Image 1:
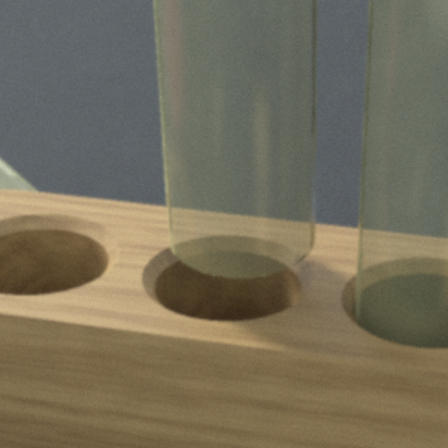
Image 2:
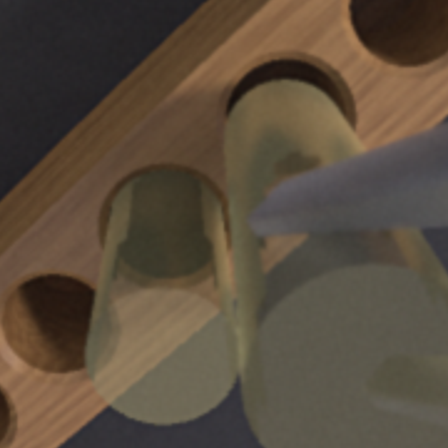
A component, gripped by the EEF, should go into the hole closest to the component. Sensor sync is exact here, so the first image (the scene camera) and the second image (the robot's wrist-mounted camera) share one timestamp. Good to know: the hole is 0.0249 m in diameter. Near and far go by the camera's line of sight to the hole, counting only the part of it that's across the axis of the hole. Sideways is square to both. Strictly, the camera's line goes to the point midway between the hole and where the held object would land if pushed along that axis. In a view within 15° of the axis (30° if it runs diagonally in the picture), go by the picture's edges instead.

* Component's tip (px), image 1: [242, 242]
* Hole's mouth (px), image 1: [227, 276]
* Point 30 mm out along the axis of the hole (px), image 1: [225, 110]
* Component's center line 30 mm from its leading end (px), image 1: [237, 75]
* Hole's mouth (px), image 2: [287, 120]
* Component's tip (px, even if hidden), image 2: [285, 139]
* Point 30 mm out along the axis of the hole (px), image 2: [306, 163]
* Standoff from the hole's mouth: 6 mm
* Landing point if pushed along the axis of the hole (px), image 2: [281, 131]
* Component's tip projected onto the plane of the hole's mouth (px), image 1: [242, 275]

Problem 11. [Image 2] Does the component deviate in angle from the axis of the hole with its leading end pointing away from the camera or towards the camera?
Away

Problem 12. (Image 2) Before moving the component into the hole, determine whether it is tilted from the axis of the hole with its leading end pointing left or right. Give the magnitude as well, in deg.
Right, 1°

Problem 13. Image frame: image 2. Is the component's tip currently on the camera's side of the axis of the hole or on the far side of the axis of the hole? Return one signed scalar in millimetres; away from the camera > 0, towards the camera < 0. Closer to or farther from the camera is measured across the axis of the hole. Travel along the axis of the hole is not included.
2

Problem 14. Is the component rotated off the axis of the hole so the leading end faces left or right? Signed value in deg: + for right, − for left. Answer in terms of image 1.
1
